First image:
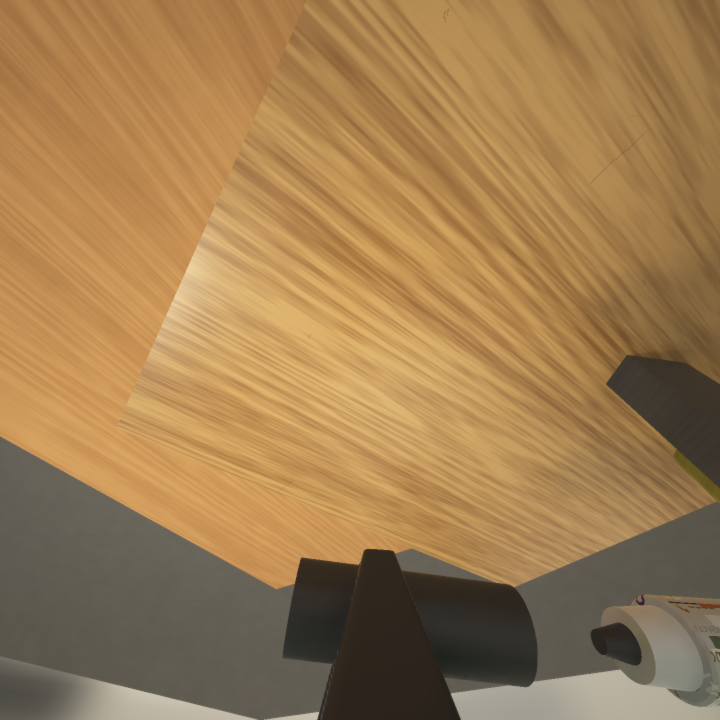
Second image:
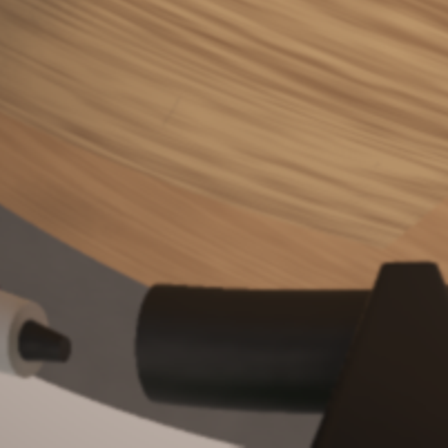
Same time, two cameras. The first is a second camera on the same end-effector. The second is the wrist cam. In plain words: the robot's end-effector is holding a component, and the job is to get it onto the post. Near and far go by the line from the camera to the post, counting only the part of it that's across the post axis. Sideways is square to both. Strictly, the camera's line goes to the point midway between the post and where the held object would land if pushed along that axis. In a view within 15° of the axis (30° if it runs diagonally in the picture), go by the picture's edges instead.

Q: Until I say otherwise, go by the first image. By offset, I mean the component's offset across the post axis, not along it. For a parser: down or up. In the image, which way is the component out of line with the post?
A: up

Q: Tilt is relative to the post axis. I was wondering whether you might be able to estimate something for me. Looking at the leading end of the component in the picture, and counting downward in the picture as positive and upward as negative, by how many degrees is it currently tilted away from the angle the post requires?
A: +3°

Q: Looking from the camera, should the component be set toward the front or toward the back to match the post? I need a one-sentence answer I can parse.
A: It should be set toward the front.
